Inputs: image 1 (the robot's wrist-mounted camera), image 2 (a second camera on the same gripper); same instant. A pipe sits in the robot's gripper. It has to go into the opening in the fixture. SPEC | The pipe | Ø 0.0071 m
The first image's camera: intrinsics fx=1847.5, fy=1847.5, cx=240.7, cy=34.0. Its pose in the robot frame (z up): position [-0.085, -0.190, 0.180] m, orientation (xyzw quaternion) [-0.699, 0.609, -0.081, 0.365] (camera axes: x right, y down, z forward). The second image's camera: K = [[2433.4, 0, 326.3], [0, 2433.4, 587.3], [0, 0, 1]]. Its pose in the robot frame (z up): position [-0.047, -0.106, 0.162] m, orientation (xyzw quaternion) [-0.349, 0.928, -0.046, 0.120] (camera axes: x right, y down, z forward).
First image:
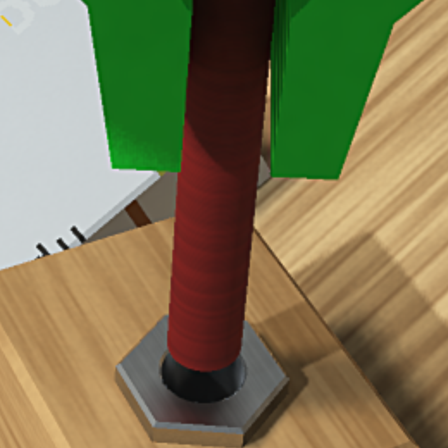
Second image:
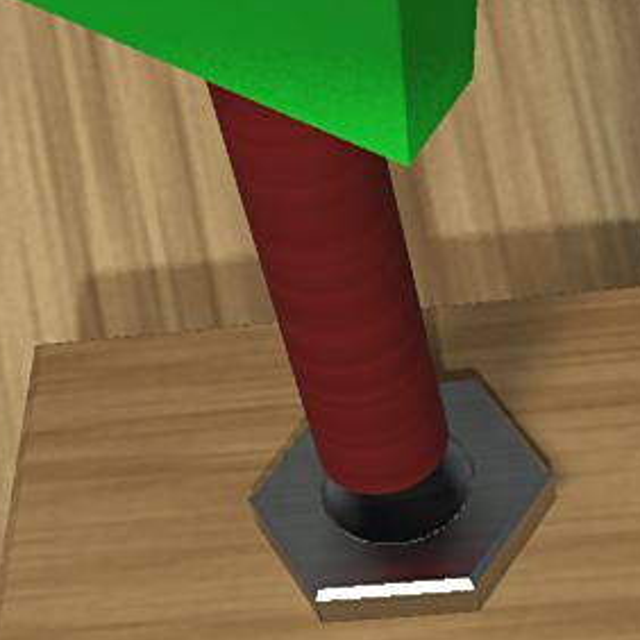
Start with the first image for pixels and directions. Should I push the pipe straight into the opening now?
Yes. It's lined up and straight, so slide it straight in.
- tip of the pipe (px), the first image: [204, 343]
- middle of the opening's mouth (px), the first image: [202, 369]
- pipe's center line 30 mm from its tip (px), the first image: [224, 98]
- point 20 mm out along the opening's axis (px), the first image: [215, 215]
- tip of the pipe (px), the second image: [383, 441]
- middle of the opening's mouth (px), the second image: [397, 482]
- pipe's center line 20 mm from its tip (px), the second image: [311, 170]
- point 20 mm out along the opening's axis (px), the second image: [327, 222]
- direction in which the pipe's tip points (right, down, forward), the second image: [0.19, 0.59, 0.79]
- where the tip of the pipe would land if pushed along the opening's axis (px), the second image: [393, 482]
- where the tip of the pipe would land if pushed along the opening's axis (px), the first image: [202, 367]
